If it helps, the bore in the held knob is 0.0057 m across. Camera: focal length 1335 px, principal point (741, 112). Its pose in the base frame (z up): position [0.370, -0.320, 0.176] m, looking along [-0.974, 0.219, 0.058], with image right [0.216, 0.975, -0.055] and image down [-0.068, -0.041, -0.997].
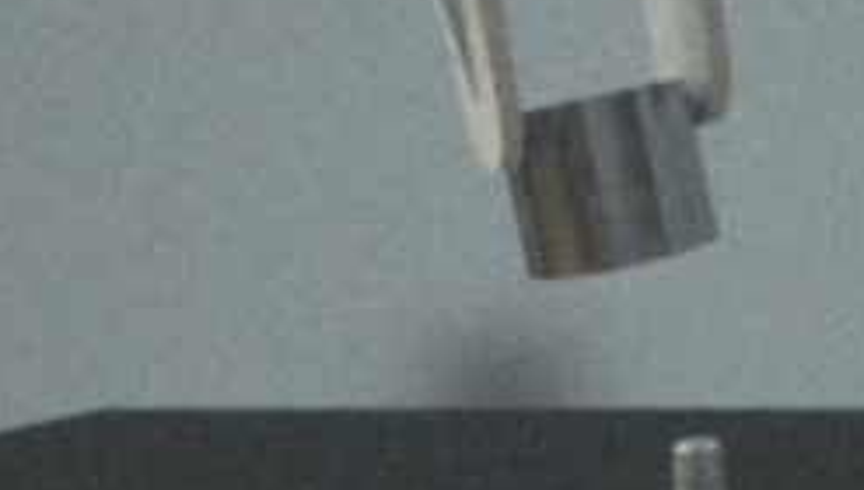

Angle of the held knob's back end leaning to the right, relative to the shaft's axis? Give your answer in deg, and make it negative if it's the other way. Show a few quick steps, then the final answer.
Lower end at (626, 257)
10 mm back along its center line: (607, 169)
If it were straight, that would be at (622, 167)
The difference has a component of 14.9 px to the left
At about 8.98 px/mm, that's 14.9 / 8.98 = 1.7 mm
Its back end leans asin(1.7 / 10) = 10° that way, so its lower end points to the right
Final answer: -10
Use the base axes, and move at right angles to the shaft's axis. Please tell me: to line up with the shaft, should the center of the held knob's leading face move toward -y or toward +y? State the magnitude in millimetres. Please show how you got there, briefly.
Move to the right ≈ 6.7 mm, along [0.15, 0.99, 0.00]
Move away from the viewer ≈ -4.0 mm, along [-0.99, 0.15, 0.00]
y: 6.7 × 0.99 + -4.0 × 0.15 = 6.0 mm
Final answer: 6.0 mm +y
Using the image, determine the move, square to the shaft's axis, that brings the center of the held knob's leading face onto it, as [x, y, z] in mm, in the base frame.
[5.0, 6.0, 0.0]
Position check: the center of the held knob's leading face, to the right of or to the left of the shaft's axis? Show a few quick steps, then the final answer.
Lower end at (626, 257), shaft at (697, 441)
Gap along the axis ≈ 20.1 mm
Pushed straight on, it lands at (635, 439)
Its miss has a component of 61.2 px to the left
Scale that way ≈ 9.15 px/mm
Offset = 61.2 / 9.15 = 6.7 mm
Final answer: left
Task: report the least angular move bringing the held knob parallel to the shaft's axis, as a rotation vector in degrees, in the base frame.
[-10, -2, 0]
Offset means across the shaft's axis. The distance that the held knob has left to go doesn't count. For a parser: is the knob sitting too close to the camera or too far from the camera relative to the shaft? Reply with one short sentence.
It is too far from the camera.
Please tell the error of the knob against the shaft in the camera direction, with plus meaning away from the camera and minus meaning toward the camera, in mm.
+4.0 mm
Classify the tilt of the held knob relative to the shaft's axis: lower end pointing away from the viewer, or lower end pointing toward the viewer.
away
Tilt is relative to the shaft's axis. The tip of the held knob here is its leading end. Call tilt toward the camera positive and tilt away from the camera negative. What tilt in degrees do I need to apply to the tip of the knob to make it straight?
+4°
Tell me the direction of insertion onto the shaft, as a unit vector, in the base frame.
[0.00, 0.00, -1.00]
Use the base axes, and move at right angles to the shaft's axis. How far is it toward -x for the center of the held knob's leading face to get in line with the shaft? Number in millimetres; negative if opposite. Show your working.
Move to the right ≈ 6.7 mm, along [0.15, 0.99, 0.00]
Move away from the viewer ≈ -4.0 mm, along [-0.99, 0.15, 0.00]
x: 6.7 × 0.15 + -4.0 × -0.99 = 5.0 mm
Final answer: -5.0
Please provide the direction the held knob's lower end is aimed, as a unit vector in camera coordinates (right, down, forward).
[0.22, 0.98, 0.02]
